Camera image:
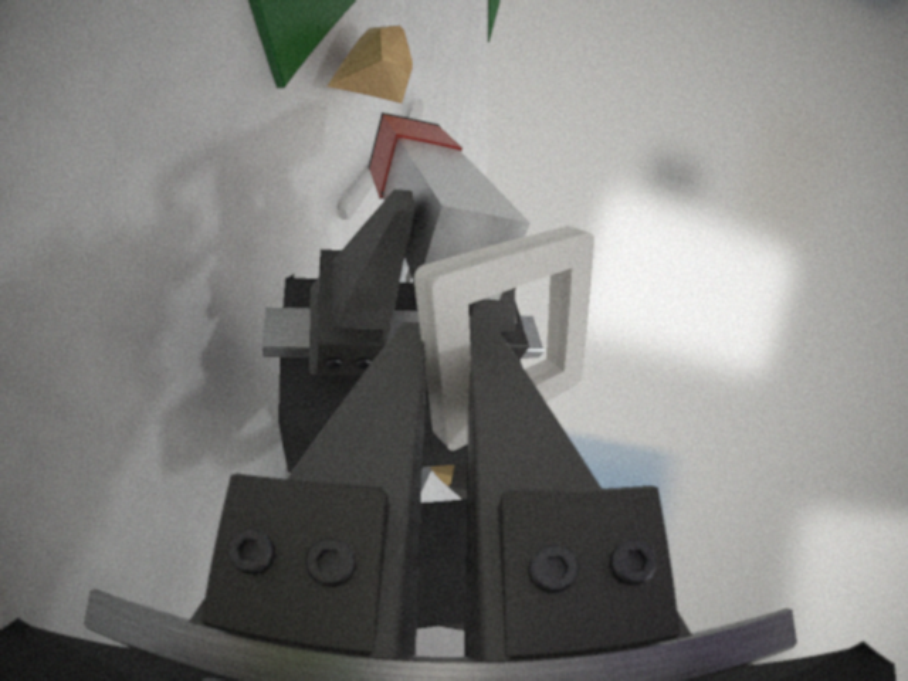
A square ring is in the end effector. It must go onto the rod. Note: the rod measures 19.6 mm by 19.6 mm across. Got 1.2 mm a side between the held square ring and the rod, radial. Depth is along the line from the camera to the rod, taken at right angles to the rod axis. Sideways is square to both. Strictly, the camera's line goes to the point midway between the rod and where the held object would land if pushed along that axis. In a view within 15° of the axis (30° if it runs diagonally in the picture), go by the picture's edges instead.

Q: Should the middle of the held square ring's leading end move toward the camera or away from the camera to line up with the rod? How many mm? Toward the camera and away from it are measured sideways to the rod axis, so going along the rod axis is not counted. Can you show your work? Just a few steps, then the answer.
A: Leading end at [503, 329], rod at [473, 256]
Gap along the axis ≈ 19.4 mm
Pushed straight on, it lands at [472, 273]
Its miss has a component of 13.6 px away from the camera
Scale that way ≈ 3.86 px/mm
Offset = 13.6 / 3.86 = 3.5 mm
So: Toward, 3.5 mm
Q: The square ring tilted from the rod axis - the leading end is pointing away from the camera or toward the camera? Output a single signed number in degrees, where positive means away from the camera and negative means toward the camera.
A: 1
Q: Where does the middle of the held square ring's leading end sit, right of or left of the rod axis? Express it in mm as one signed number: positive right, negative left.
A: -2.0
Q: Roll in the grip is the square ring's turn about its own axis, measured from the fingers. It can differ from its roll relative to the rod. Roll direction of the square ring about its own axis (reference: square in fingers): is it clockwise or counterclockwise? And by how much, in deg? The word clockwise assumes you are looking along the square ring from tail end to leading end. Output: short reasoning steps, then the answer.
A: Across its leading end, its midline runs from [502, 242] to [504, 401]
Square in the fingers, that would run from [511, 240] to [496, 404]
So it's rolled about 7° counterclockwise
So: Counterclockwise, 7 deg
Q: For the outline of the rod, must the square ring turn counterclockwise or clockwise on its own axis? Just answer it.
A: Clockwise
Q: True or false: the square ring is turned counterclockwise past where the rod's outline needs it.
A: True
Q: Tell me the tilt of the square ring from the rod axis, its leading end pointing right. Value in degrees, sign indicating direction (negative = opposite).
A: -20
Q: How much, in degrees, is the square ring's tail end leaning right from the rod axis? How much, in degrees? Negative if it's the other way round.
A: 20
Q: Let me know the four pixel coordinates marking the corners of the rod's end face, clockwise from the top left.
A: [442, 205], [530, 223], [498, 299], [416, 291]
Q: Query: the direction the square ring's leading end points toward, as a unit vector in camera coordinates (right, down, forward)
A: [-0.54, -0.41, 0.73]
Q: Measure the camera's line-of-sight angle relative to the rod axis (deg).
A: 35 deg
